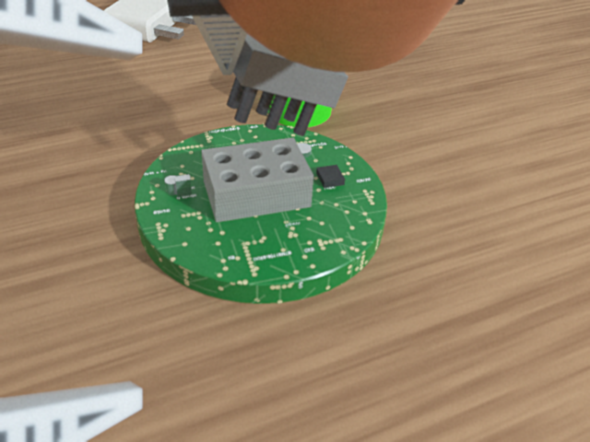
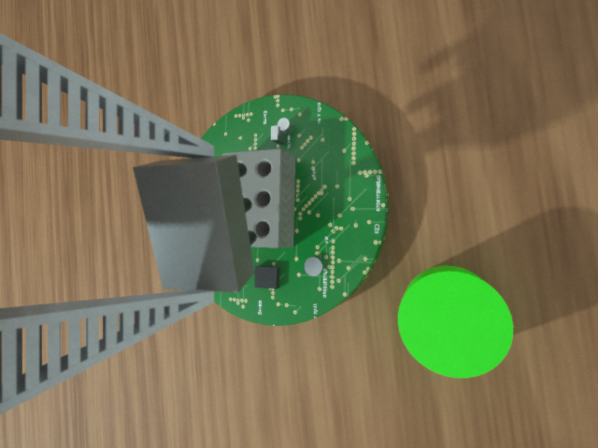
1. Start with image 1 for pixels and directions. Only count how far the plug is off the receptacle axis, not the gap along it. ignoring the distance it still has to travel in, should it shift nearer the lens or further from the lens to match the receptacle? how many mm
nearer the lens, 3.2 mm
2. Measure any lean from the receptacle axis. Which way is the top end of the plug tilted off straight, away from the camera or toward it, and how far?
Away from the camera, 11.5 degrees
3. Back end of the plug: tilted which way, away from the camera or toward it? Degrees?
Away from the camera, 11.5°
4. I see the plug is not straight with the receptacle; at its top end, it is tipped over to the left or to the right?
It is tipped to the right.
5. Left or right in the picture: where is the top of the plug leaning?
Right
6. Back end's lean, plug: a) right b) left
a
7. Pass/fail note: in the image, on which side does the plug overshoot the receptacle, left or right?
Right
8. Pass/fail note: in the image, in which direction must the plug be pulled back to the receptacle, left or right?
Left
